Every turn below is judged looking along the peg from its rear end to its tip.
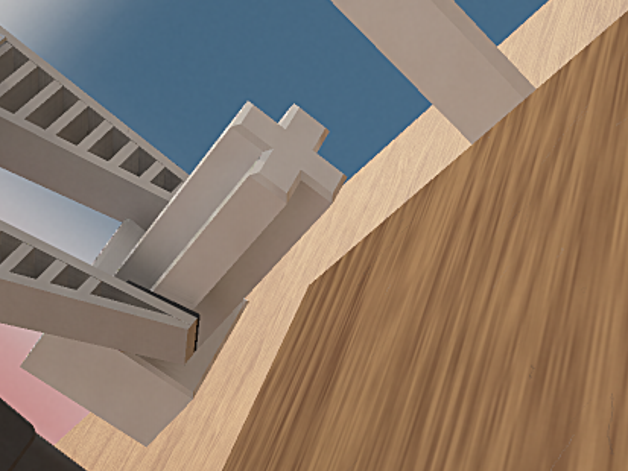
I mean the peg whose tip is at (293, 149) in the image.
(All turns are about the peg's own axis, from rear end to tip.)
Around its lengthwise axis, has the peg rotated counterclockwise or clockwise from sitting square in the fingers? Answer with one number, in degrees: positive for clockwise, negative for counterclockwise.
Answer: 7

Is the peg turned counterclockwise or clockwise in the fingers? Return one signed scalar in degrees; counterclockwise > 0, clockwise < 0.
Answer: -7
